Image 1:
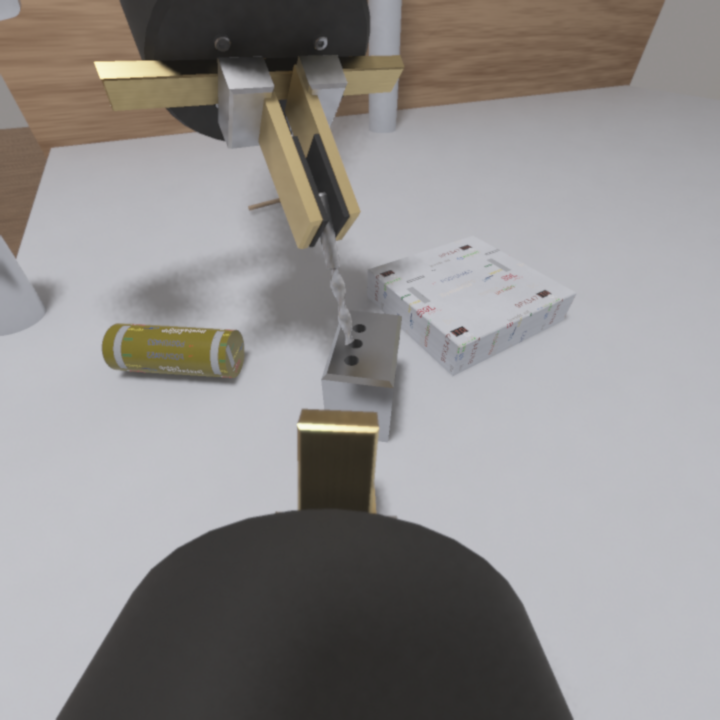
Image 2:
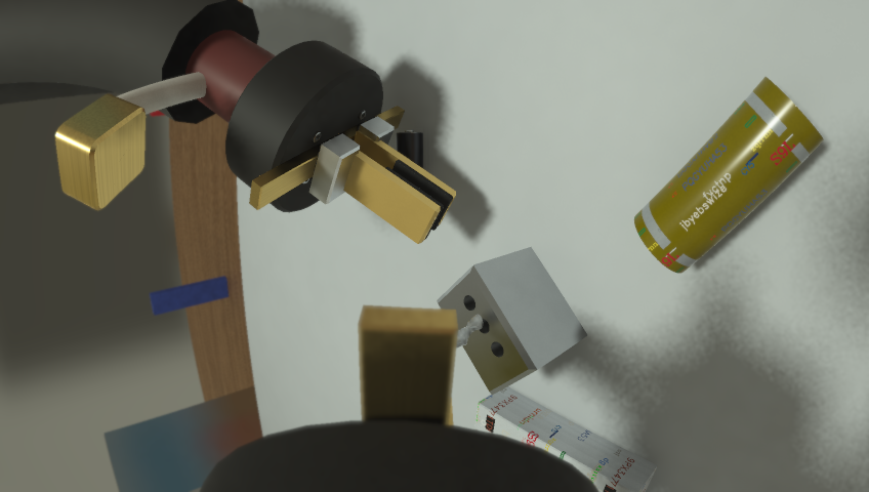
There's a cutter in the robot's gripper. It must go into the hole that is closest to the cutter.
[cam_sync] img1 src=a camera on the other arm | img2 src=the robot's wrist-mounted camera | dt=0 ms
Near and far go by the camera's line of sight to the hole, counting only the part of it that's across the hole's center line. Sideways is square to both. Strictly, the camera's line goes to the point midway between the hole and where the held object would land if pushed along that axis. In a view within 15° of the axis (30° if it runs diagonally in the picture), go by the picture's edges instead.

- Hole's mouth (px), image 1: x=355, y=343
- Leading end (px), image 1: x=349, y=341
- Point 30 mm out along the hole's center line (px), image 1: x=355, y=285
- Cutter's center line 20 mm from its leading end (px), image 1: x=340, y=298
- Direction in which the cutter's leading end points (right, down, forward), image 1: [0.17, 0.86, 0.48]
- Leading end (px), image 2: x=479, y=320
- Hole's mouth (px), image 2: x=483, y=326
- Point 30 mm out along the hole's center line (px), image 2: x=426, y=351
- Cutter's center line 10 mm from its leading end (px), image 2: x=468, y=331
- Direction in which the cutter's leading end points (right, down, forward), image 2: [0.48, -0.24, 0.84]
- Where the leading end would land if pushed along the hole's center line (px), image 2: x=484, y=318
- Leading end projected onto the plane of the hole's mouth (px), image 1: x=349, y=346
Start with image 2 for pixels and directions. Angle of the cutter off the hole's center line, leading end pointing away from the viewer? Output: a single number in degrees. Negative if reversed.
14.6
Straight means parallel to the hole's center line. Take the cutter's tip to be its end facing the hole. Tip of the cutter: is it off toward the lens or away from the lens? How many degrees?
Away from the lens, 14.6°
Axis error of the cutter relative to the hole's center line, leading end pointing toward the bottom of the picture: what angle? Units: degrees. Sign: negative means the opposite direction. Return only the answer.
-11.1
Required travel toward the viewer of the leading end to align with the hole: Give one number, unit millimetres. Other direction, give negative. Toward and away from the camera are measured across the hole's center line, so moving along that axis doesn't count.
-2.1
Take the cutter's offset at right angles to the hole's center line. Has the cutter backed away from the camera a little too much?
No
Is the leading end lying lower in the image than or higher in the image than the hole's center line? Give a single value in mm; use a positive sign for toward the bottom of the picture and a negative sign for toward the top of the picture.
-2.5
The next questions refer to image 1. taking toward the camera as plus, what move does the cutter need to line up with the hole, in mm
-1.6 mm
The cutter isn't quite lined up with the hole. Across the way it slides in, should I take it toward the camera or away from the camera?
away
